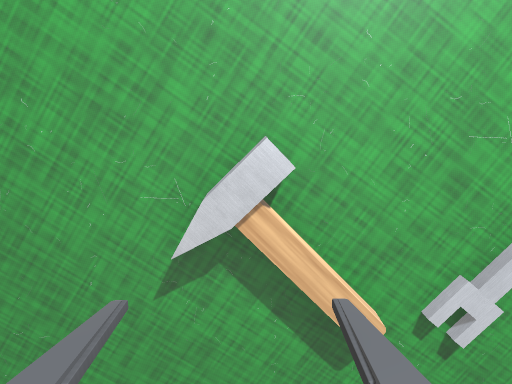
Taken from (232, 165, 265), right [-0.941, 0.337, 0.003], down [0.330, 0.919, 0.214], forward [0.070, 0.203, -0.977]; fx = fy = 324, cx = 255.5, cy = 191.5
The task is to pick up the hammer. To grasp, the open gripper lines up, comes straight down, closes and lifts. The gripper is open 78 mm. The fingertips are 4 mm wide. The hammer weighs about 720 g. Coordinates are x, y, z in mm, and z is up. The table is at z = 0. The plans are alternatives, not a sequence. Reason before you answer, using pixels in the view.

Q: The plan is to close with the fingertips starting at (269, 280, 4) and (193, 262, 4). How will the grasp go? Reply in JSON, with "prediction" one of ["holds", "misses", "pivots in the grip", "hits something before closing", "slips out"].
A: Open fingertips: (259, 263) and (337, 216)
Their height above the table: 4 mm
Way in: clear.
The fingers overlap it by 19 mm from their tips.
Width at the pads: 29 mm
Once gripped, the pads press on it about 20° from head-on.
Weight: about 720 g
Center of mass: (242, 200), 57 mm horizontally from the middle of where it's gripped
That's more twist than the pads can resist.
Answer: {"prediction": "pivots in the grip"}

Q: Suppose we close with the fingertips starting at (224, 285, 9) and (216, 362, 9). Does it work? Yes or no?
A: Open fingertips: (311, 254) and (346, 328)
Their height above the table: 9 mm
Way in: a finger hits the hammer at (315, 260).
Answer: No
